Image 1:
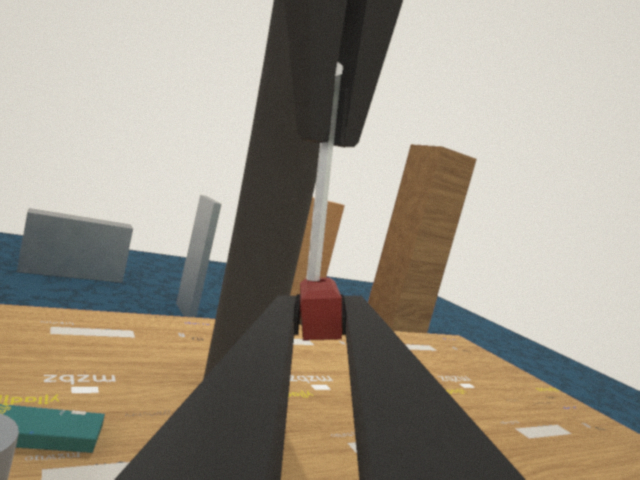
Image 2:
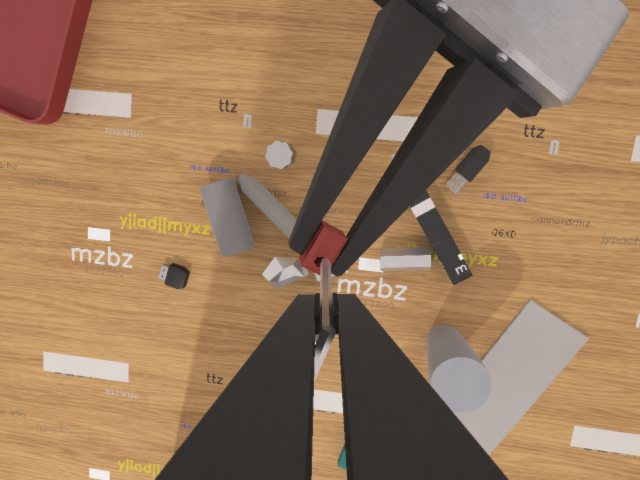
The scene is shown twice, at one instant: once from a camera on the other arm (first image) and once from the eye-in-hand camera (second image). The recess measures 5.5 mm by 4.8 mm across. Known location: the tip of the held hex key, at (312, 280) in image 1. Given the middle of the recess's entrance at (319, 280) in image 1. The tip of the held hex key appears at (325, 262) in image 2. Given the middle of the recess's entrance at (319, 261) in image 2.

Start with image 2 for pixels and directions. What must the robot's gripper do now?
Swing the held hex key's back end 7° to the right and 3° away from the viewer, pivoting on its tip. Twist it 9° clockwise, as seen from its back end. Shift the held hex key 2 mm to the left and 1 mm toward the viewer. Then guide it straight in.
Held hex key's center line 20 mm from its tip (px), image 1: (318, 222)
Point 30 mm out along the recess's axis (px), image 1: (318, 193)
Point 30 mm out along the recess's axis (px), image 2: (329, 286)
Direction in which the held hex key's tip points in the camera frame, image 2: [0.01, -0.27, 0.96]
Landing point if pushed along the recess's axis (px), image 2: (325, 262)
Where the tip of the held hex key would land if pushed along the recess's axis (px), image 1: (312, 281)
